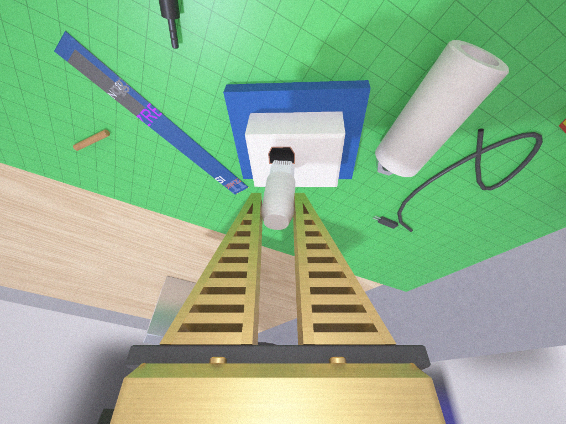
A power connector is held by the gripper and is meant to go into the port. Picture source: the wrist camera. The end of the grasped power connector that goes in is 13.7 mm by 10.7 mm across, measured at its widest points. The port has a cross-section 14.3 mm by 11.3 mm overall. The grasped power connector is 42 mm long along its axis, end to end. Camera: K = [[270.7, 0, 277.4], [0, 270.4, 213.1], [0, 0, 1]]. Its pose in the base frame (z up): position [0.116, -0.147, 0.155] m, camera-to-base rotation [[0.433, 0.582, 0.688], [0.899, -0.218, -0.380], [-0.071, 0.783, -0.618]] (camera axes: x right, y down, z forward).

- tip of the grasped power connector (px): (282, 168)
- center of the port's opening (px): (281, 155)
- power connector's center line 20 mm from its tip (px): (279, 191)
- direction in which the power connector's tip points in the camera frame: [0.08, -0.72, 0.69]
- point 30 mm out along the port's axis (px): (277, 193)
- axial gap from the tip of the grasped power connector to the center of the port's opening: 6.0 mm
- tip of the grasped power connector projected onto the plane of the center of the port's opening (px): (283, 161)
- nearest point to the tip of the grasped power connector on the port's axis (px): (280, 162)
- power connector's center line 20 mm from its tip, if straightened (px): (280, 193)
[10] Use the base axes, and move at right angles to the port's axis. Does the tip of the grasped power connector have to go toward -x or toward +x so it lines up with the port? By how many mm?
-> 4.4 mm -x
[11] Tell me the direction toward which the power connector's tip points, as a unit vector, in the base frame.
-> [0.10, -0.03, -0.99]
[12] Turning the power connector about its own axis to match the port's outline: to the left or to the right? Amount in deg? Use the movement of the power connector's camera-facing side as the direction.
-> 4 deg left
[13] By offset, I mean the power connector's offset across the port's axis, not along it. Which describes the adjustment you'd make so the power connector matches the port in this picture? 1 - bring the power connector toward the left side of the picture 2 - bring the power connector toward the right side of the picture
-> 1
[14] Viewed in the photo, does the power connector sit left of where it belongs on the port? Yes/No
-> No
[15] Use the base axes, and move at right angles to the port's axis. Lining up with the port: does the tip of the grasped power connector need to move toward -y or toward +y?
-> +y
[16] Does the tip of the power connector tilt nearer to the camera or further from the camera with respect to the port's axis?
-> further
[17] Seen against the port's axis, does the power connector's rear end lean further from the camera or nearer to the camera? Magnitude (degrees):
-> 6 deg nearer
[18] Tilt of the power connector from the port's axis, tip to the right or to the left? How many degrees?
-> 1 deg right
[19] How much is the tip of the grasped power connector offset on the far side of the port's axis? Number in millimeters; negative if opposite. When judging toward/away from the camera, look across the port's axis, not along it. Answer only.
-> 4.3
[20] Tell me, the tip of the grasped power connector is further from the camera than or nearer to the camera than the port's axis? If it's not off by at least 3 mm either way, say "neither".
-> further
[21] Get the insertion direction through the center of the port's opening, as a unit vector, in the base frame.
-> [0.00, 0.00, -1.00]
